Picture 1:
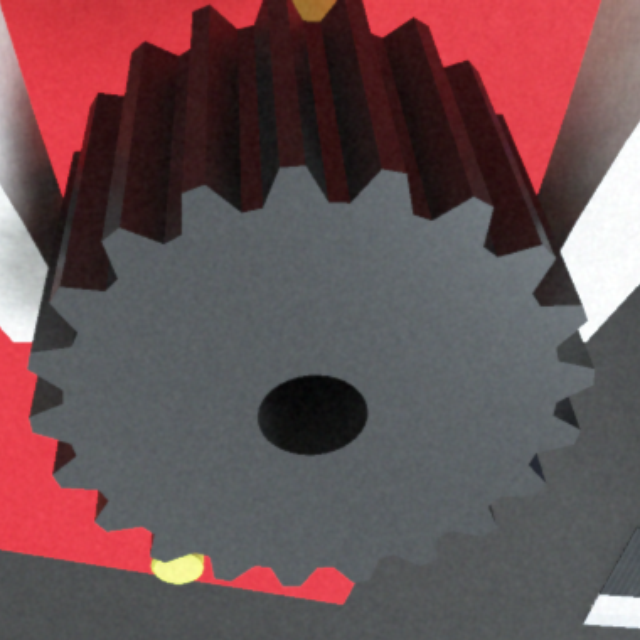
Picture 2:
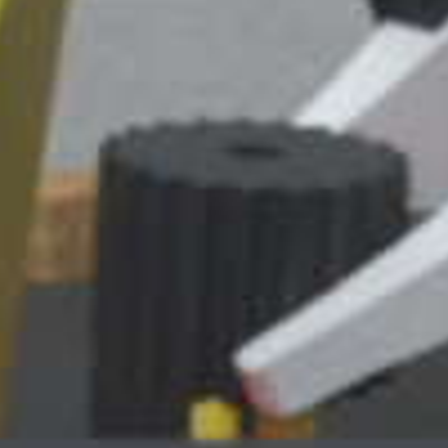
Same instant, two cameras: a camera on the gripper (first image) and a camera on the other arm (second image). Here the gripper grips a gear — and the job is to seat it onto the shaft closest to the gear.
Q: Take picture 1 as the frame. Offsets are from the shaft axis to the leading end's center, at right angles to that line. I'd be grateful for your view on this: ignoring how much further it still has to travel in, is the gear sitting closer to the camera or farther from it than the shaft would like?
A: farther
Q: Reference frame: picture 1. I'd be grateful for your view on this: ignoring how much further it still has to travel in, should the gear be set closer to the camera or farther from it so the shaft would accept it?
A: closer
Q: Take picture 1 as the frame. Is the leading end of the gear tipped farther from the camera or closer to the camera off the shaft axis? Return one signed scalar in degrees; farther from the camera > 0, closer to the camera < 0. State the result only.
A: 1
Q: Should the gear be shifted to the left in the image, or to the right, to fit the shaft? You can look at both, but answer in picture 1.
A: It should be shifted to the right.
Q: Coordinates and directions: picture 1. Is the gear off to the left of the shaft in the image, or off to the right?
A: It's off to the left.
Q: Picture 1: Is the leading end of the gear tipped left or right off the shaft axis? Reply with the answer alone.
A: left
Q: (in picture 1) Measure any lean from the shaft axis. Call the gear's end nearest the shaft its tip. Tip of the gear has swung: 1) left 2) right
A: 1
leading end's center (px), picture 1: (294, 213)
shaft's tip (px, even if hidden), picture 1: (317, 125)
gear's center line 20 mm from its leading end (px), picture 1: (311, 397)
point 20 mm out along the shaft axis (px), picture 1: (321, 291)
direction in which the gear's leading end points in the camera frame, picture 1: [-0.05, -0.69, 0.72]
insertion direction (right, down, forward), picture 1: [0.00, -0.71, 0.70]
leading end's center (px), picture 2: (243, 356)
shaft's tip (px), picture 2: (285, 409)
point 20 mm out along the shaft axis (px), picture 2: (287, 218)
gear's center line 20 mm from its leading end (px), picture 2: (254, 167)
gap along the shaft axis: 6 mm
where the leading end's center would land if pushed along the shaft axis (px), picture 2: (243, 409)
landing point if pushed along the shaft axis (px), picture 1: (294, 173)
